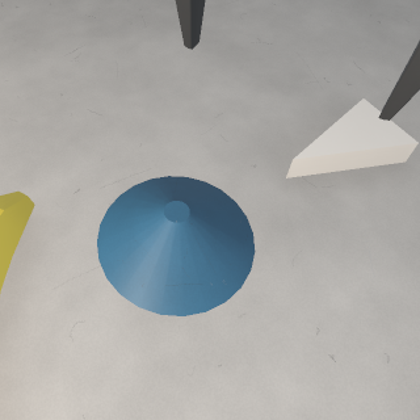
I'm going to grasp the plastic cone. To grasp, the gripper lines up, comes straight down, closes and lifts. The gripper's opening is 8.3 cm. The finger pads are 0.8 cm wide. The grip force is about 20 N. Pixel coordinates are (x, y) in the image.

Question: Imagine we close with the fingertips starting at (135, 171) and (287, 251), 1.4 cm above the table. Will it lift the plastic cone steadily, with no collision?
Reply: No
